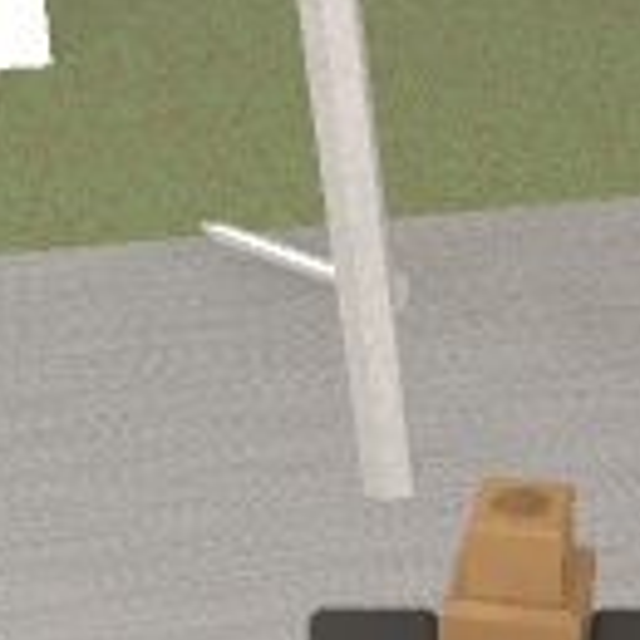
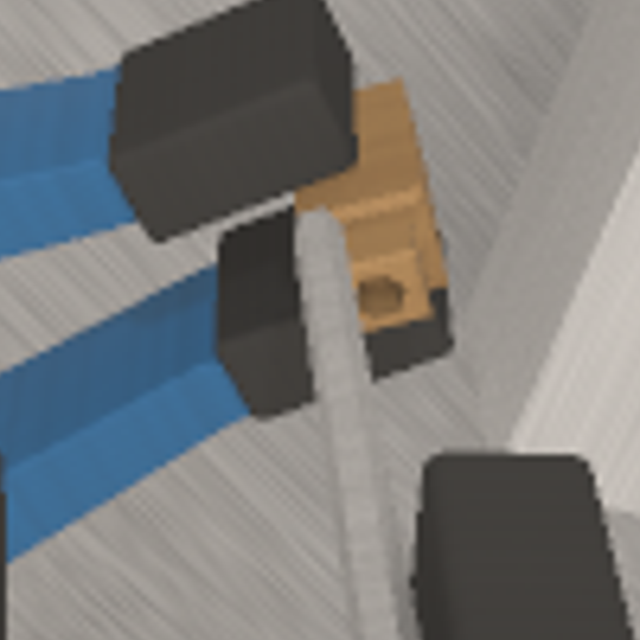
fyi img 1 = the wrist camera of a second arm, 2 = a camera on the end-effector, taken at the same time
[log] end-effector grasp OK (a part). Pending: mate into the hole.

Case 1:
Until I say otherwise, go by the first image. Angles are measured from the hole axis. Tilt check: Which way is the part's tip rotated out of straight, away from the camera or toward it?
The tip is rotated 4° toward the camera.
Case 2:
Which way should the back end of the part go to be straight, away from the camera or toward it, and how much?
Toward the camera, 4 degrees.
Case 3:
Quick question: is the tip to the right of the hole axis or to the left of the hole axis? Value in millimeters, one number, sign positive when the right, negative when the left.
-8.3
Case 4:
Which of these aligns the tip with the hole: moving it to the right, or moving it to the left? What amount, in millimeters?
8.3 mm right
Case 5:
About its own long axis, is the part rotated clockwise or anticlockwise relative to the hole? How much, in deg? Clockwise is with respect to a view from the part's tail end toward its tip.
Hard to tell from this view: probably between 24° clockwise and 7° anticlockwise. I'd look again from closer, or from another side.
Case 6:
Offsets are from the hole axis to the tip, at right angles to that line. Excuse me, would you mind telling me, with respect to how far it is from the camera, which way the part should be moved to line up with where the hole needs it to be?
Farther from the camera
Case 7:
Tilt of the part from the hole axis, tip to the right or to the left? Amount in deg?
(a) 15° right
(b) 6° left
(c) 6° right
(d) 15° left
c
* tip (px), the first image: [392, 491]
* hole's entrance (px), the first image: [522, 502]
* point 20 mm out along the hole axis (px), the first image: [533, 209]
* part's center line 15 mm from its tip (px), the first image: [363, 266]
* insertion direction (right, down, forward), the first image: [-0.01, 0.85, 0.53]
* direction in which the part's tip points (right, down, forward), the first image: [0.10, 0.88, 0.47]
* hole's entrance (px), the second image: [379, 296]
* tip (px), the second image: [316, 228]
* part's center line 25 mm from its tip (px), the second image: [345, 397]
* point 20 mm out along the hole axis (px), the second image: [402, 462]
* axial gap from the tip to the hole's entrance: 1.6 mm
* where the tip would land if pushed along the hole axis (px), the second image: [315, 216]
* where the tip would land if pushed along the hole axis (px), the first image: [392, 512]
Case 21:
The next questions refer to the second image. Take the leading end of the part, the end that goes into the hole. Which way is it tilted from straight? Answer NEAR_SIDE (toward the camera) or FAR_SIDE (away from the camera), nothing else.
FAR_SIDE
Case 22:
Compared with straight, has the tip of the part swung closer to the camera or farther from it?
farther
